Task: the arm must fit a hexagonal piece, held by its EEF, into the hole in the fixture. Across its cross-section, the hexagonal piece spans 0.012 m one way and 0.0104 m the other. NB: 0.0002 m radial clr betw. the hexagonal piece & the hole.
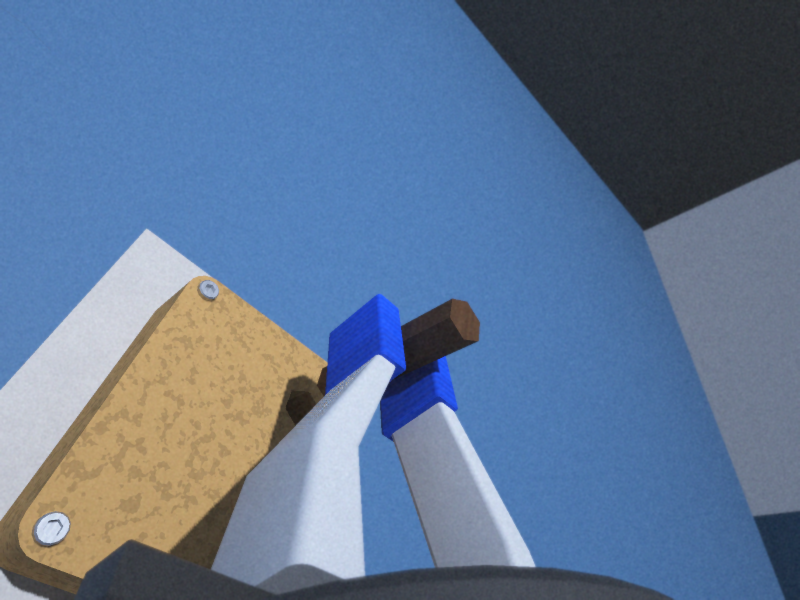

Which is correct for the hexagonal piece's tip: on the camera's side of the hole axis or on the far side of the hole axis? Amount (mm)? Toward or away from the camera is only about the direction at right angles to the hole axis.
3.9 mm to the far side
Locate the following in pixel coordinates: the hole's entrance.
[302, 407]
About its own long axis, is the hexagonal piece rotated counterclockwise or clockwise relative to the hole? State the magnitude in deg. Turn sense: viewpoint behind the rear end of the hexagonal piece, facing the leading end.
2° counterclockwise
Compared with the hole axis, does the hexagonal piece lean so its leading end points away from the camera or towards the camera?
Away
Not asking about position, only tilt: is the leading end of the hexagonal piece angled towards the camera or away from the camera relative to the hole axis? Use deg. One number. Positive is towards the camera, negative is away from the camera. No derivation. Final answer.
-2
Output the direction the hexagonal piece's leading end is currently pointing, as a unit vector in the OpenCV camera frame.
[-0.69, 0.41, 0.60]
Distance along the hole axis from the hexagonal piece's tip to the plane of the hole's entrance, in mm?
12.0 mm
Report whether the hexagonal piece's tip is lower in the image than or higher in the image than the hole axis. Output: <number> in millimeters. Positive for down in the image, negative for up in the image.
-2.6
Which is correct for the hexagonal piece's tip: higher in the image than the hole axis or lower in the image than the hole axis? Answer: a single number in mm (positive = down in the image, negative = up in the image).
-2.6
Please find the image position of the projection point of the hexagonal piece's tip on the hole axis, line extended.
[327, 397]
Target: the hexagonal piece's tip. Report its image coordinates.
[332, 385]
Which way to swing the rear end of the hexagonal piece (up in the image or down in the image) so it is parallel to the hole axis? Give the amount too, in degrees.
2° down
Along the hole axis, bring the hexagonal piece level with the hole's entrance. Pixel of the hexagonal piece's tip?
[308, 396]
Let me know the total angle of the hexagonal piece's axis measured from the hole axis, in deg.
3
